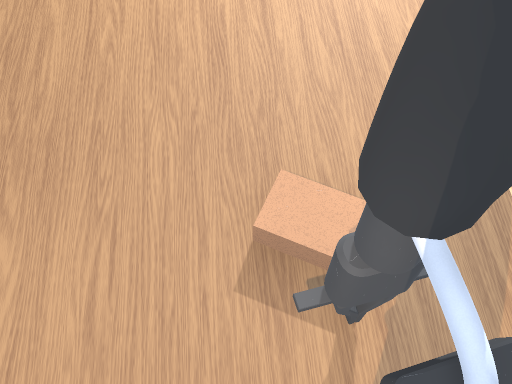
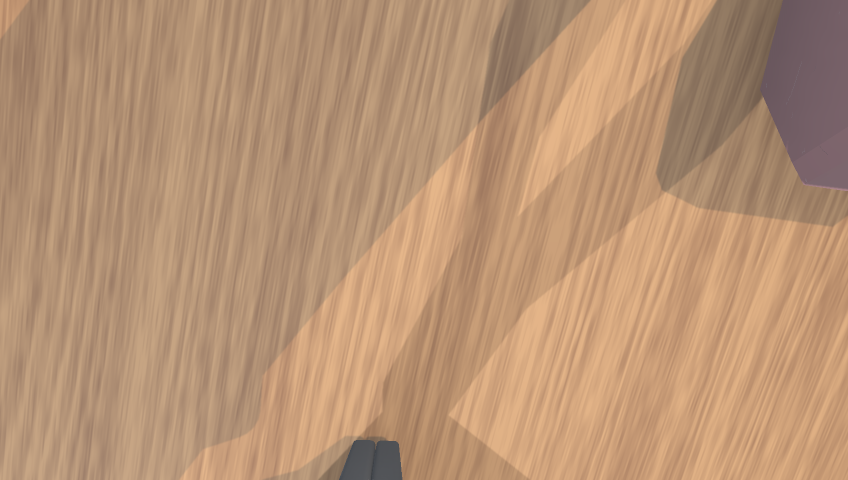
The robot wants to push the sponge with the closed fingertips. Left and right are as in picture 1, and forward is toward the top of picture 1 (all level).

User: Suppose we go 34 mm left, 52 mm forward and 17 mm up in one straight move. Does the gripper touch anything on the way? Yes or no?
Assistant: Yes
